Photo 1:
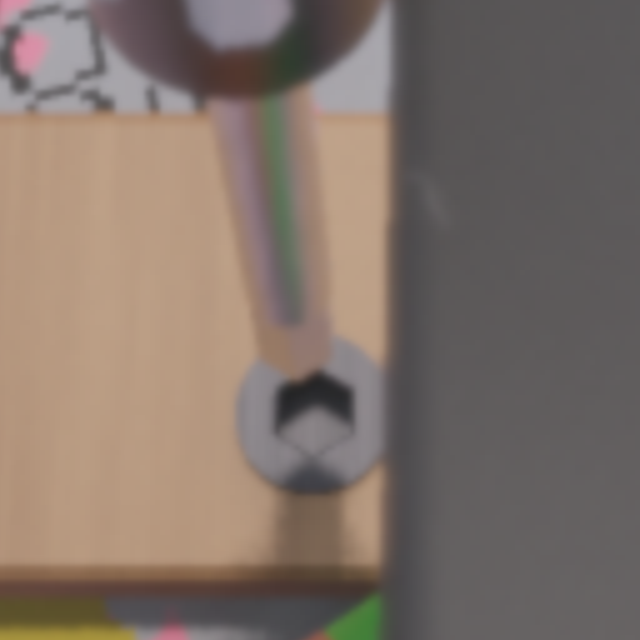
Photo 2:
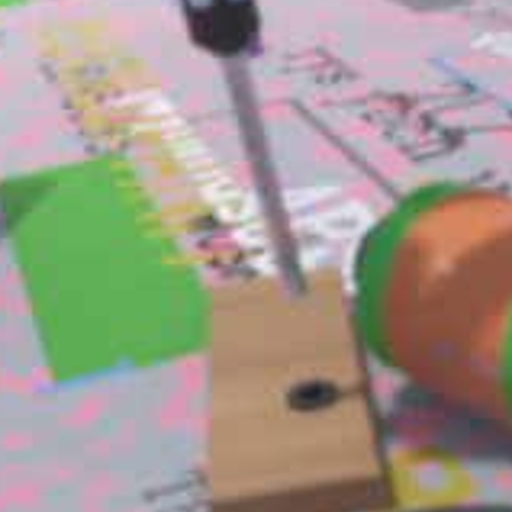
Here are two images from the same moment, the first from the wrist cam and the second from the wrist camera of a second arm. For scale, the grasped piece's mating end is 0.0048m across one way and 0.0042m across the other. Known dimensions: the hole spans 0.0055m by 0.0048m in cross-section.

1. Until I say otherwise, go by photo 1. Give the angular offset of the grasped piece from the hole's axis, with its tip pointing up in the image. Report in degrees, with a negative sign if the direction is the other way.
-5.5

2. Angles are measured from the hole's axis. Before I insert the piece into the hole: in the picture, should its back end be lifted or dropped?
Dropped
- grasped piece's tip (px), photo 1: (297, 340)
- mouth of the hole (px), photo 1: (313, 411)
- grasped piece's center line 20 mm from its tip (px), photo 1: (278, 219)
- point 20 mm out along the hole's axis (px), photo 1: (297, 345)
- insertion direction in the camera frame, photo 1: [0.00, 0.40, 0.92]
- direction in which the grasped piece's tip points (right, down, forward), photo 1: [0.00, 0.48, 0.88]
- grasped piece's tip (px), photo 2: (296, 296)
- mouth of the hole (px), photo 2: (312, 392)
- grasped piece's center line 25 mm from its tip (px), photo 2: (263, 172)
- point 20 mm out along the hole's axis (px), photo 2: (297, 298)
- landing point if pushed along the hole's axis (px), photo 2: (311, 392)
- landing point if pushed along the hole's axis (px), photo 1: (313, 408)
